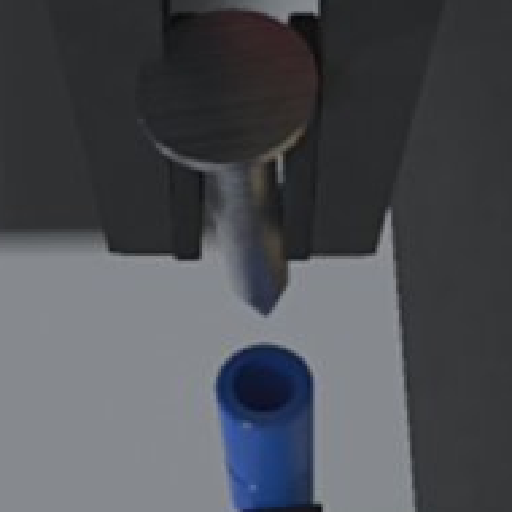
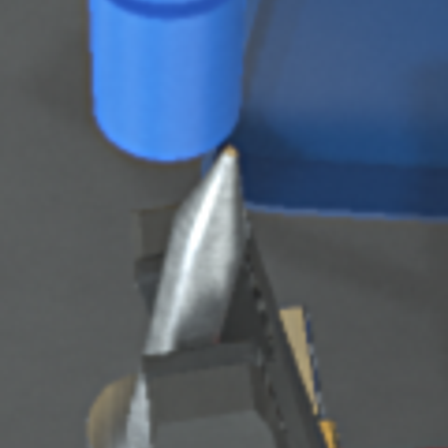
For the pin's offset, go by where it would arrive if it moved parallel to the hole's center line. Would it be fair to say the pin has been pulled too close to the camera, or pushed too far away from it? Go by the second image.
pushed
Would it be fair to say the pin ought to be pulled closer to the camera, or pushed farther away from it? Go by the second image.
pulled
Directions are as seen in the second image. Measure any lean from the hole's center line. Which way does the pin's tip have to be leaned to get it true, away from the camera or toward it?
Toward
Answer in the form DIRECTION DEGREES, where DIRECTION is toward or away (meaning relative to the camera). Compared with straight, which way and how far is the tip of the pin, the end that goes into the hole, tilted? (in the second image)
away 3
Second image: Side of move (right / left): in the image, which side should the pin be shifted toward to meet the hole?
Left
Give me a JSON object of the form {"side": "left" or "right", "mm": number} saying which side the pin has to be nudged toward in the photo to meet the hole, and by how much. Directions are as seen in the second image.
{"side": "left", "mm": 4.7}
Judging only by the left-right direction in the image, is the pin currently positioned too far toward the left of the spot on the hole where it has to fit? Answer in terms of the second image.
No
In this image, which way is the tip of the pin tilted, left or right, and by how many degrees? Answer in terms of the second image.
Right, 8 degrees
